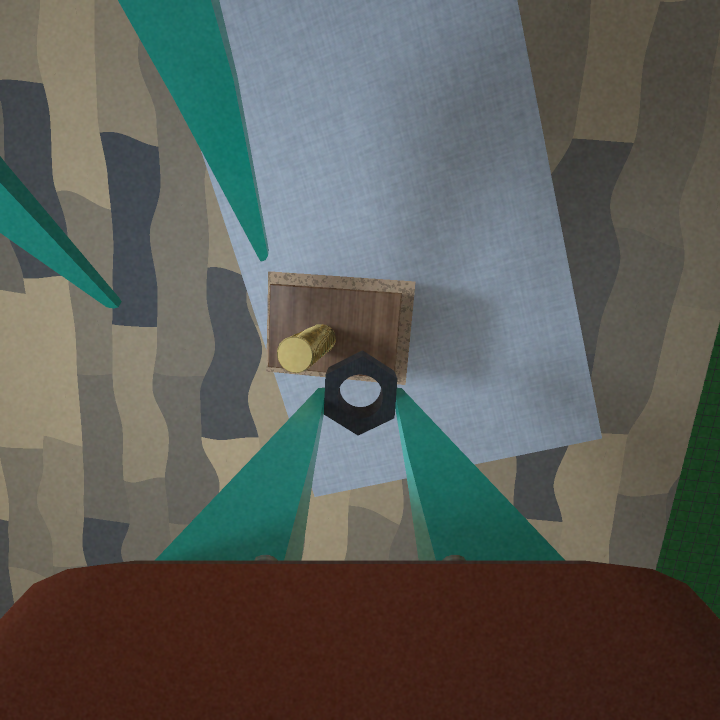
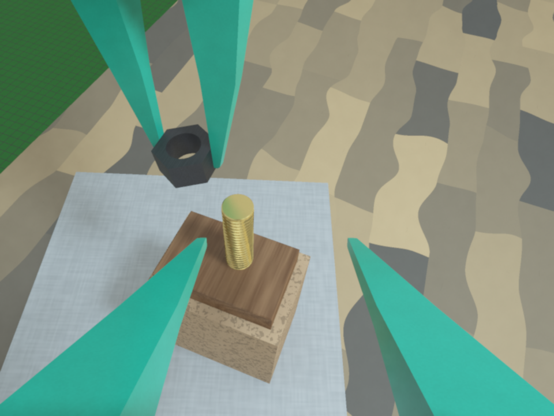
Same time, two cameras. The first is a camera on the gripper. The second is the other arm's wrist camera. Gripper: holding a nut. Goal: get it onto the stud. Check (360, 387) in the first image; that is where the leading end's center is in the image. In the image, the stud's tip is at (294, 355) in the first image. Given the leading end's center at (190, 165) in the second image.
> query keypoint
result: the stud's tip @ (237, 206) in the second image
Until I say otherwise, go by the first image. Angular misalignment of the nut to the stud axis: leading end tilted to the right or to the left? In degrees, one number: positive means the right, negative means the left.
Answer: -7
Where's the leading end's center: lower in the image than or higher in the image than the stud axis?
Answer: lower
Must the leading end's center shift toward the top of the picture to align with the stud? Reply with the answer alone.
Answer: yes
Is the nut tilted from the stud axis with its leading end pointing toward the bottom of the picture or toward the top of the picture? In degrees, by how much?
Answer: down, 1 degree
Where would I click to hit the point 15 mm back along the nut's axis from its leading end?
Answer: (360, 395)
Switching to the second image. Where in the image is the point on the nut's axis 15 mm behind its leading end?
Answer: (184, 148)
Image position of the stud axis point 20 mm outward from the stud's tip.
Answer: (236, 185)
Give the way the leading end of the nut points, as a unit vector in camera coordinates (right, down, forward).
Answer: [0.06, 0.59, 0.81]
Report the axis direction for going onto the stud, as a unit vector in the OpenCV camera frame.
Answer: [-0.06, 0.57, 0.82]
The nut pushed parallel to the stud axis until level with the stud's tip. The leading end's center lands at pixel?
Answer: (191, 173)
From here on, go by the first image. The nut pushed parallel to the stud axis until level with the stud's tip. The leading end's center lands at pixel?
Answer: (362, 383)
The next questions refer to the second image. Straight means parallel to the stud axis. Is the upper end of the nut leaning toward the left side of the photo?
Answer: Yes
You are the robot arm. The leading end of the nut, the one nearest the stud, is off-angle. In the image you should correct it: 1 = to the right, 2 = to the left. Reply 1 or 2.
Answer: 2
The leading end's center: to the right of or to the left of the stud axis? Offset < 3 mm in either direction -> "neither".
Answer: left
